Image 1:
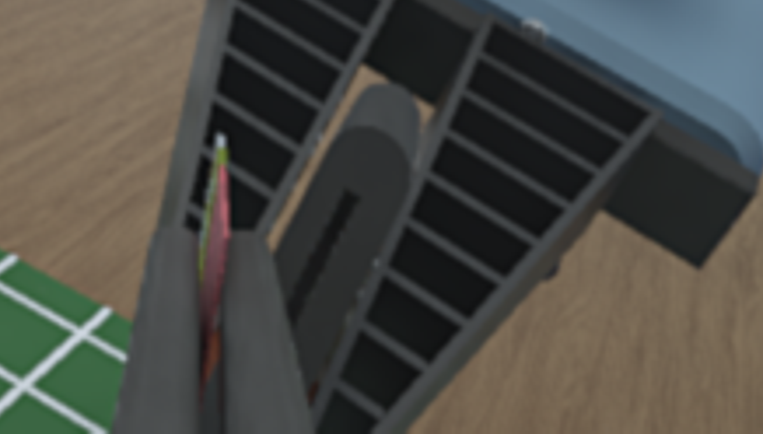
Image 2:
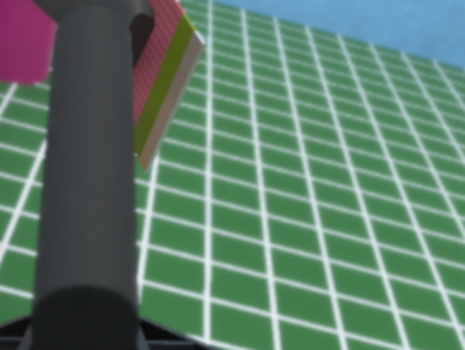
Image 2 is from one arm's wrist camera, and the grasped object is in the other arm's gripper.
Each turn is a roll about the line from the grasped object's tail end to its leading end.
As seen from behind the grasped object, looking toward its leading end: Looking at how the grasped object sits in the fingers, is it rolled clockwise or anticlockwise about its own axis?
clockwise

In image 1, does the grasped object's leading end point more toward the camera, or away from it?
away

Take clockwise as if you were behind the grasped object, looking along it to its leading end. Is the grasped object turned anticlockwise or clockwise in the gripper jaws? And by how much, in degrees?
clockwise, 9°

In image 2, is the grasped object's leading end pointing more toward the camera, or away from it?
toward

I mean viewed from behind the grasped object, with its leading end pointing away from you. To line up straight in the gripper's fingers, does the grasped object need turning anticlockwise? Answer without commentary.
yes

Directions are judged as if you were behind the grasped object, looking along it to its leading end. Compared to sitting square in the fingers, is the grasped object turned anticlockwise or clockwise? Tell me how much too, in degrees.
clockwise, 9°
